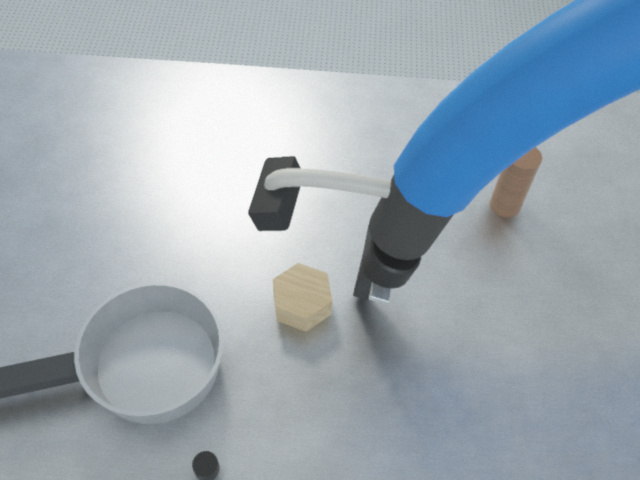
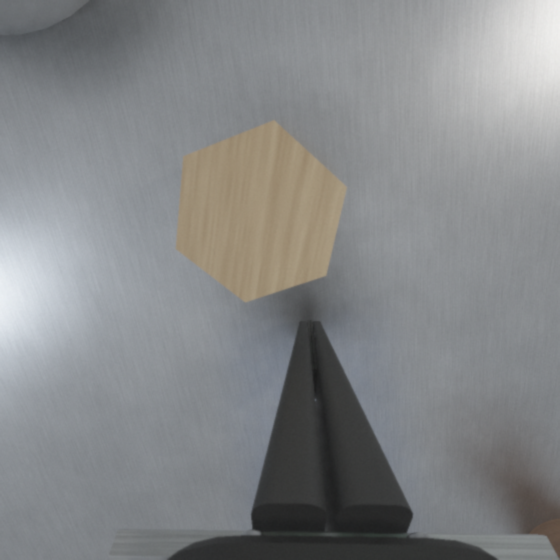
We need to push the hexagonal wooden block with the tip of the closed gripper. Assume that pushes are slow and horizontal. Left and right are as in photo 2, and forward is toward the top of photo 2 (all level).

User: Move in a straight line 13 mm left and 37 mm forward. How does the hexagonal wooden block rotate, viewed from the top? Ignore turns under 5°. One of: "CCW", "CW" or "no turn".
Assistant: no turn
